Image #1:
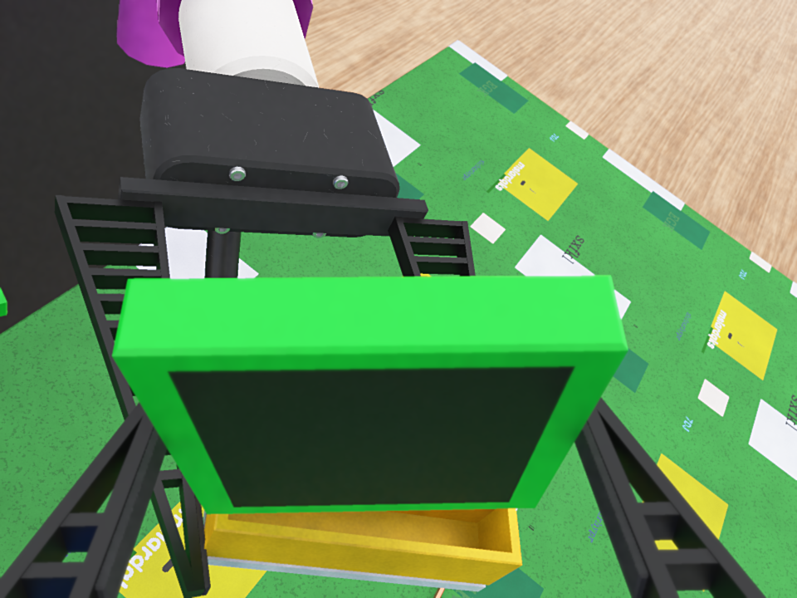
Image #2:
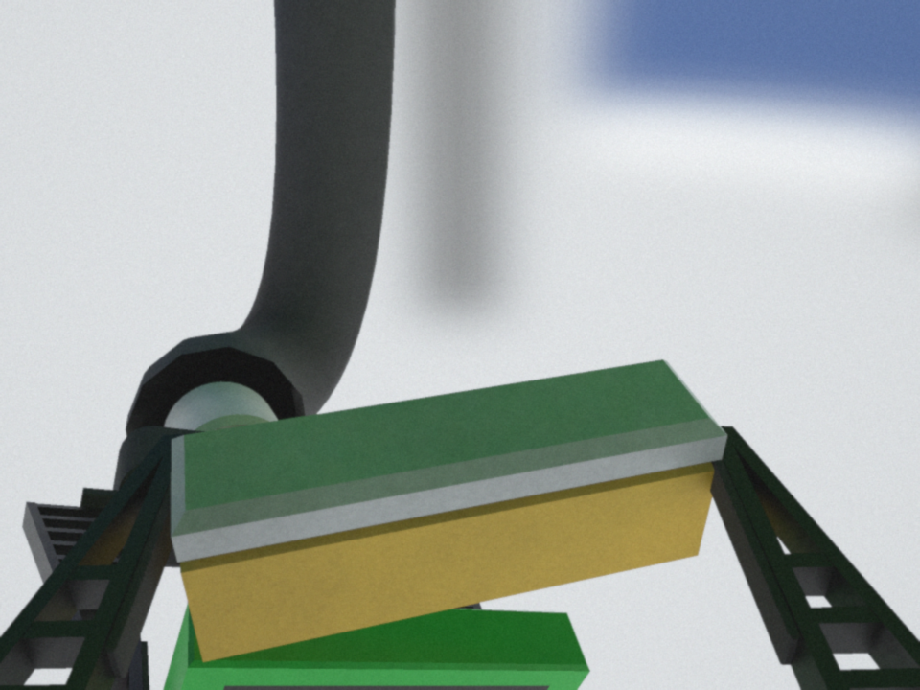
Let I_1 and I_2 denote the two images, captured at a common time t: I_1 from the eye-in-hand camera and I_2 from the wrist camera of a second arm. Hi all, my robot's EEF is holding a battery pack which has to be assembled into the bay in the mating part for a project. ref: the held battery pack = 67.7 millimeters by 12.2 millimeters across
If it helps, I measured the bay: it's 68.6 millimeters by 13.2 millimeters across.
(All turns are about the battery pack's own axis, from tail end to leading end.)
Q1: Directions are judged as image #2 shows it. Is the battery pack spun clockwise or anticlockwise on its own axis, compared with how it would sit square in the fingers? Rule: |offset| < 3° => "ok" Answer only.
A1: ok
